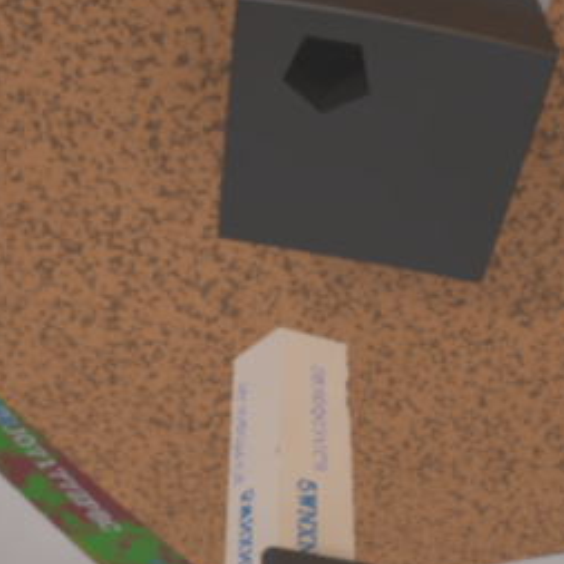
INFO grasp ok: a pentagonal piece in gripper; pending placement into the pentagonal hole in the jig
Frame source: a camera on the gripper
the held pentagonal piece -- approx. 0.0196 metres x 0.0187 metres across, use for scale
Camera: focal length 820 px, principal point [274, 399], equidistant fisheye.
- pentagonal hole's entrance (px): [327, 73]
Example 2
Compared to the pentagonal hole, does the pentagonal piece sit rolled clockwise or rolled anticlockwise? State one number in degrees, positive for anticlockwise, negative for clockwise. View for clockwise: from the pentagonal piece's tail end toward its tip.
-17
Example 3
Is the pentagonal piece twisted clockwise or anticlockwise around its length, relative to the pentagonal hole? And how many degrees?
clockwise, 17 deg
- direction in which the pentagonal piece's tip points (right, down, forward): [0.01, -0.84, 0.54]
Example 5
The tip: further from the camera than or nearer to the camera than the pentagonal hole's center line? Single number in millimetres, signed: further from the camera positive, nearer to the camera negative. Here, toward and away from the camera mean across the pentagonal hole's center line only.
+10.8
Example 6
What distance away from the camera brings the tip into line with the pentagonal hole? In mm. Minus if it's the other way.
-10.8
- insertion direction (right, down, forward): [0.13, -0.74, 0.66]
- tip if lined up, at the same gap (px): [283, 314]
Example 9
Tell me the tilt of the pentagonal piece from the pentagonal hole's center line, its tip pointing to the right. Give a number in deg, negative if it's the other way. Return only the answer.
-8
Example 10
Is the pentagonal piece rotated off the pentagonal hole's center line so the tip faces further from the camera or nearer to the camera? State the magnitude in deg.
nearer, 8 deg
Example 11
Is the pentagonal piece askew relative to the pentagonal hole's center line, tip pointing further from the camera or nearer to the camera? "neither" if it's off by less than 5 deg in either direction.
nearer
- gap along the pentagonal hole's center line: 90.7 mm
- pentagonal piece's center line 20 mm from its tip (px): [293, 464]
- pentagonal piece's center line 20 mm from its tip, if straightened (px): [279, 452]
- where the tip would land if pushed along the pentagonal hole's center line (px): [333, 112]
